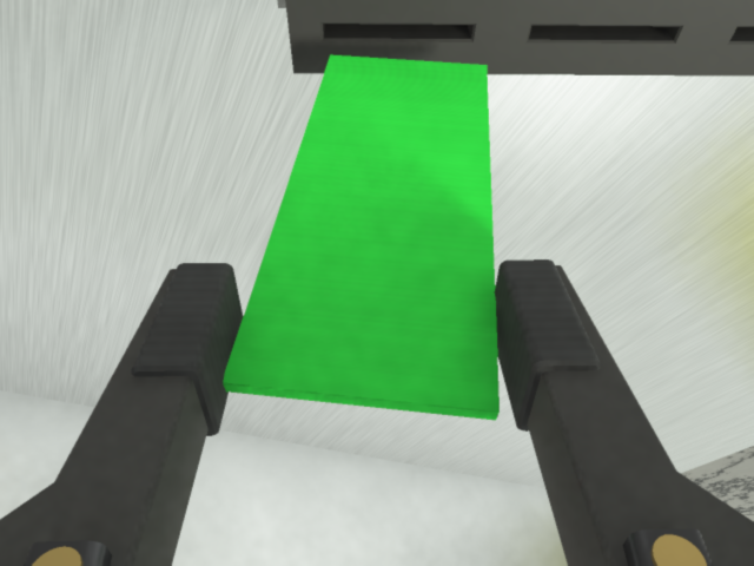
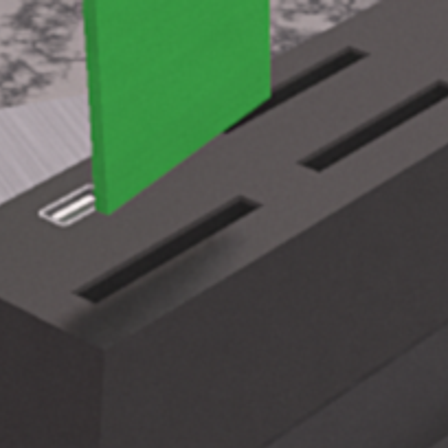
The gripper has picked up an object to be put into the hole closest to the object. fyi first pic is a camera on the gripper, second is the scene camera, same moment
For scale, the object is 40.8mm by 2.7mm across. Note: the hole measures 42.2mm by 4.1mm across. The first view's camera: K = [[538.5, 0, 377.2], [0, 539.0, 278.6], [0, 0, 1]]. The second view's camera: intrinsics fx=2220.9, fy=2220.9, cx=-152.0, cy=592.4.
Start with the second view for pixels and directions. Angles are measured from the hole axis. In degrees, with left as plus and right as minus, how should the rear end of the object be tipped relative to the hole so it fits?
-5°
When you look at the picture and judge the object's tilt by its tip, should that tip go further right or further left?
The tip should go further left.
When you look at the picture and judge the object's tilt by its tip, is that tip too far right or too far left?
The tip is too far right.
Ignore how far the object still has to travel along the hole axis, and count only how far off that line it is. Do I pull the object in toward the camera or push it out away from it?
Pull it in toward the camera, 1.3 mm.
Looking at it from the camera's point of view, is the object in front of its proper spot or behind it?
behind
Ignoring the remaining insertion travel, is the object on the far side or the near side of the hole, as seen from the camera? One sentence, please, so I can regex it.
It is on the far side.
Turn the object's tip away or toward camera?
toward
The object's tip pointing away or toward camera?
away
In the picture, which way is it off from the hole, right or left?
right
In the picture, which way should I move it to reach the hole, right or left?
left
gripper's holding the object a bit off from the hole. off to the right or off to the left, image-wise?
to the right
